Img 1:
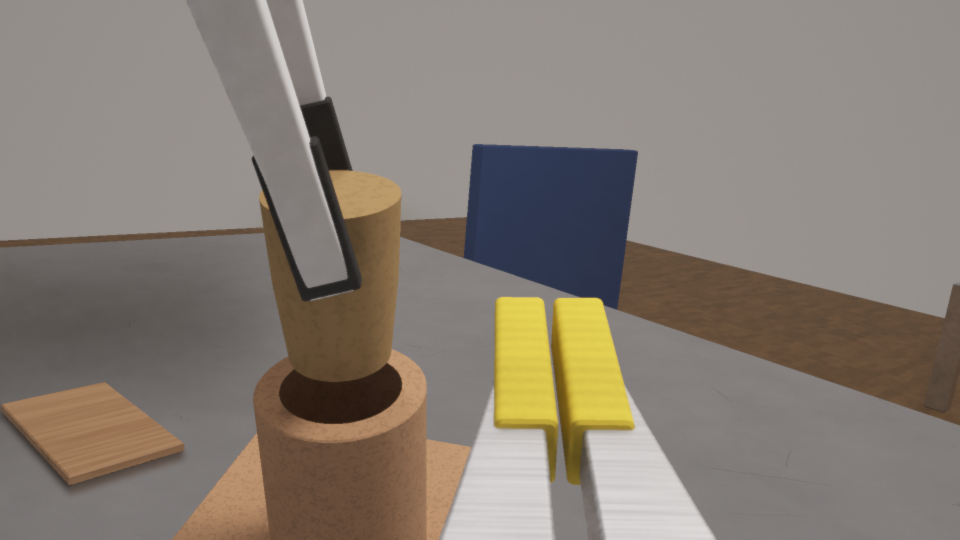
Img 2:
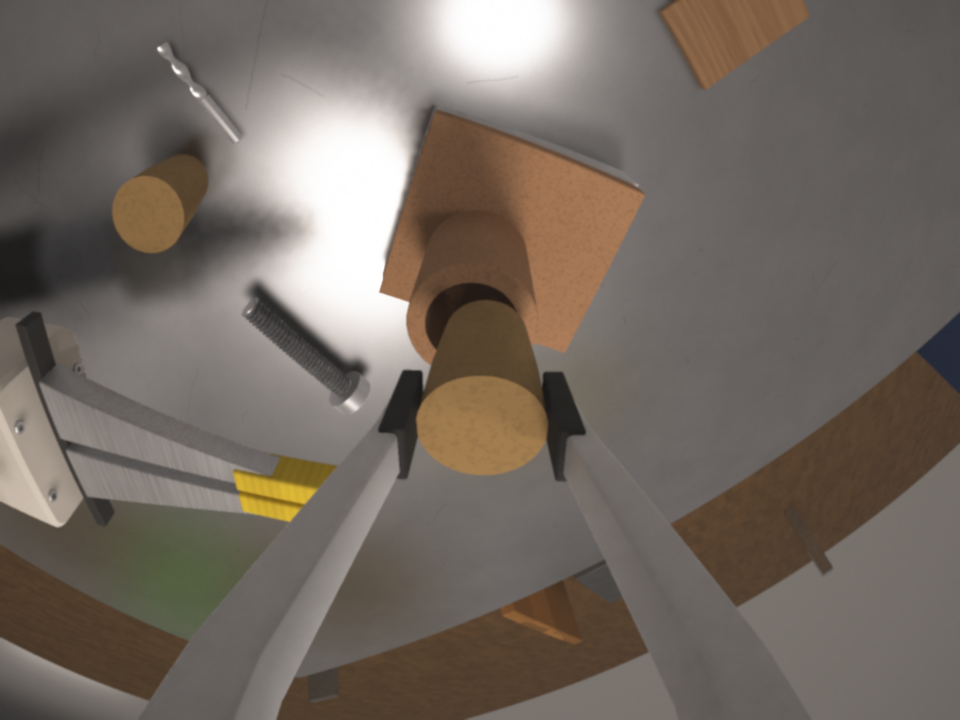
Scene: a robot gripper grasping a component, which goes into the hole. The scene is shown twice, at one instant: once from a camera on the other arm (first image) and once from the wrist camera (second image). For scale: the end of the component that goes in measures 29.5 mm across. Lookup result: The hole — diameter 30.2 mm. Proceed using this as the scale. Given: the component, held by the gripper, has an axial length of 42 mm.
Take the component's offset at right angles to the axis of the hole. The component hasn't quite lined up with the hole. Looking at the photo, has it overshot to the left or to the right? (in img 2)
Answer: It has overshot to the right.
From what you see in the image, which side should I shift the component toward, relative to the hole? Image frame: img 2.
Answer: The left
